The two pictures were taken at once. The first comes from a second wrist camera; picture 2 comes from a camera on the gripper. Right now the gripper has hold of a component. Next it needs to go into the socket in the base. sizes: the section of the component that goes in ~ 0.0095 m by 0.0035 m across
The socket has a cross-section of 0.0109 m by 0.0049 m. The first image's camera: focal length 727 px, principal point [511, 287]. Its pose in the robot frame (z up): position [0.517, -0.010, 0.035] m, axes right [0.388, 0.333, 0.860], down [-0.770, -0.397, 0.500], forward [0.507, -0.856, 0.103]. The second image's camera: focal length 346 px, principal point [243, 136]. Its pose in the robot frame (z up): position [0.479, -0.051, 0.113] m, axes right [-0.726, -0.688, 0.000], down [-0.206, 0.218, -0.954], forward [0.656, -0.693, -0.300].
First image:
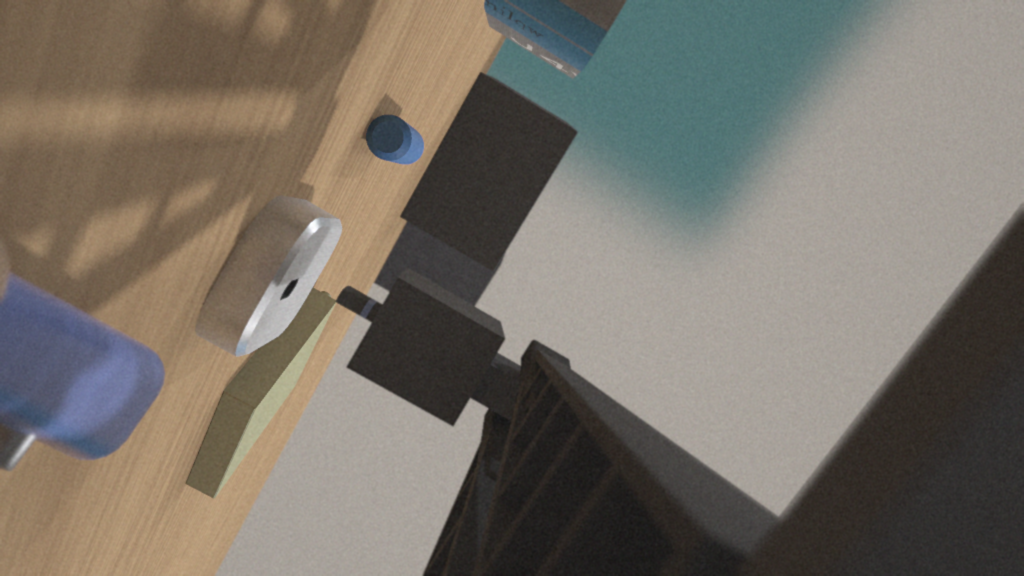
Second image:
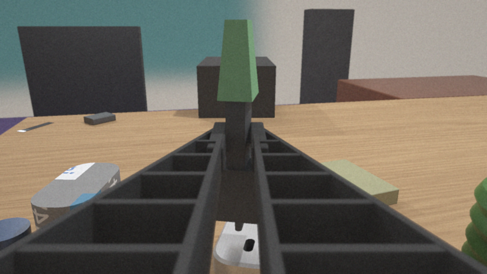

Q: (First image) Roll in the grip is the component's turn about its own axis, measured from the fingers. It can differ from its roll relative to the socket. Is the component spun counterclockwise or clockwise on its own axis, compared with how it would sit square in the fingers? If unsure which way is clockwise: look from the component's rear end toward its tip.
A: Clockwise
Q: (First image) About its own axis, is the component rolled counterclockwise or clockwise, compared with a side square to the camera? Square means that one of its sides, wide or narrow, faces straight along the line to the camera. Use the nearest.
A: Counterclockwise
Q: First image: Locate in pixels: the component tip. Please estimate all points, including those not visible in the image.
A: [342, 293]
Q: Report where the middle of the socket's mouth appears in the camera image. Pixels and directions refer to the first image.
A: [289, 289]
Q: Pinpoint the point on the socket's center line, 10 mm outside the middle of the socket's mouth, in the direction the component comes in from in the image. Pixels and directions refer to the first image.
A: [330, 312]
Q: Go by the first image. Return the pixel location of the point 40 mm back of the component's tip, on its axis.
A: [501, 383]
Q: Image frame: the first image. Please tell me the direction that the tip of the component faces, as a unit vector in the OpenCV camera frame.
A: [-0.86, -0.50, -0.10]
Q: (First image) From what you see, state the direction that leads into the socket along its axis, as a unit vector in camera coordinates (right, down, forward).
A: [-0.86, -0.50, -0.10]
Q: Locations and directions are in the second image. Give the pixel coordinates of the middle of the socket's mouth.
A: [249, 245]
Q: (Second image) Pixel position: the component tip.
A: [239, 226]
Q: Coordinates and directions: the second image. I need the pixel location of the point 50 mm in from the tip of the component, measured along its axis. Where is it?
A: [239, 127]
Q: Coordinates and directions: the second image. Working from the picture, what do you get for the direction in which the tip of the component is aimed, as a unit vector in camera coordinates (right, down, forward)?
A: [0.00, 0.95, 0.30]
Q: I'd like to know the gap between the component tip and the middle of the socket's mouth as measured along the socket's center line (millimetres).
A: 10.1 mm
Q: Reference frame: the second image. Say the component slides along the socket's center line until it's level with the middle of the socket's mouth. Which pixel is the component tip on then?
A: [239, 243]
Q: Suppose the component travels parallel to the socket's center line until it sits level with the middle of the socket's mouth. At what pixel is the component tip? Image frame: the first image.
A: [300, 269]
